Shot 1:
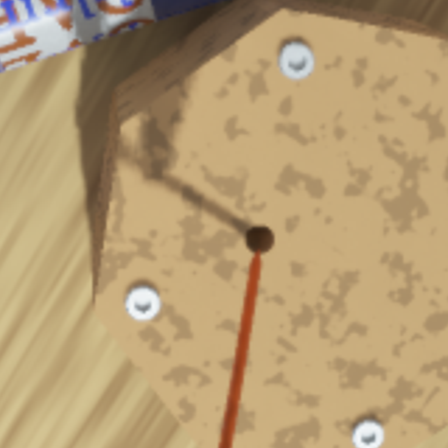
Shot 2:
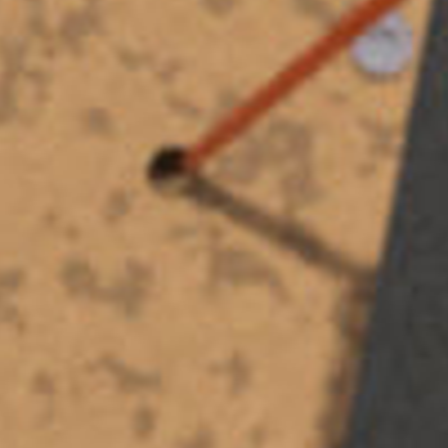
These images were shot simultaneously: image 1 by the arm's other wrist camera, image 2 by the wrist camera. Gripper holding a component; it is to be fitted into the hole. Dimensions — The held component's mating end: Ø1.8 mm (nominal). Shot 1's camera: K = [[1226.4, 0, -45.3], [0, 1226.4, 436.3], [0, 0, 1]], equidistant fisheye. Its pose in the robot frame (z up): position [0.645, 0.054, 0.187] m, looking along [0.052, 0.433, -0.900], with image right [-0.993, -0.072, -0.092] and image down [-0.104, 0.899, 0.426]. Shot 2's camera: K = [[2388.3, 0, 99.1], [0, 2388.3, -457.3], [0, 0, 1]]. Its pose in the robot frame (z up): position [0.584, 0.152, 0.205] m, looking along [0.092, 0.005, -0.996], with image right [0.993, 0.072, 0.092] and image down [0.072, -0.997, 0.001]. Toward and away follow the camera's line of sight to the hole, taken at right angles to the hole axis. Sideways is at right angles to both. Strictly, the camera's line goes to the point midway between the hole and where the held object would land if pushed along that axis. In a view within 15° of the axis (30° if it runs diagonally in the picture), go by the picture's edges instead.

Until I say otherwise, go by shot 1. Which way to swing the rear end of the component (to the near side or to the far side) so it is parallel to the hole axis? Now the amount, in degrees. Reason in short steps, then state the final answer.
Tip at (258, 250)
30 mm back along its center line: (232, 405)
If it were straight, that would be at (290, 318)
The difference has a component of 65.5 px to the far side
At about 7.1 px/mm, that's 65.5 / 7.1 = 9.2 mm
Its rear end leans asin(9.2 / 30) = 18° that way, so its tip points to the near side
So: 18° to the near side
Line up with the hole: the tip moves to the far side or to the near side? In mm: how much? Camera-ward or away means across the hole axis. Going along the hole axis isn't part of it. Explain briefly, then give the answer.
Shot 1: tip at (258, 250), hole at (259, 239)
Shot 2: tip at (183, 166), hole at (174, 172)
Let g be the gap along the axis, d the offset away from shot 1's camera, and s the offset to the right in shot 1
s ≈ -1.0 mm
In shot 1 it looks 1.3 mm out along the axis: 0.31 g + 0.95 d + 0.01 s = 1.3
In shot 2 it looks -0.1 mm out along the axis: 0.28 g - 0.96 d + 0.09 s = -0.1
Solving: g = 2.2 mm, d = 0.7 mm
So: 0.7 mm to the near side
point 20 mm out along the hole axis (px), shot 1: (280, 280)
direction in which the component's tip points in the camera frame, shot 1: [0.27, -0.78, 0.56]
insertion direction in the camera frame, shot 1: [0.09, -0.43, 0.90]
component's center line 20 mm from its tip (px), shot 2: (263, 100)
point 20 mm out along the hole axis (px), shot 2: (207, 243)
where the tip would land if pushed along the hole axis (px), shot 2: (179, 159)
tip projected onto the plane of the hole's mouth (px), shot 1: (256, 246)
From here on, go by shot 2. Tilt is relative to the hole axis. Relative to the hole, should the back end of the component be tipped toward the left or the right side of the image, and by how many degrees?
Toward the left side, 22 degrees
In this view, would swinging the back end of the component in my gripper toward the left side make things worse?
No
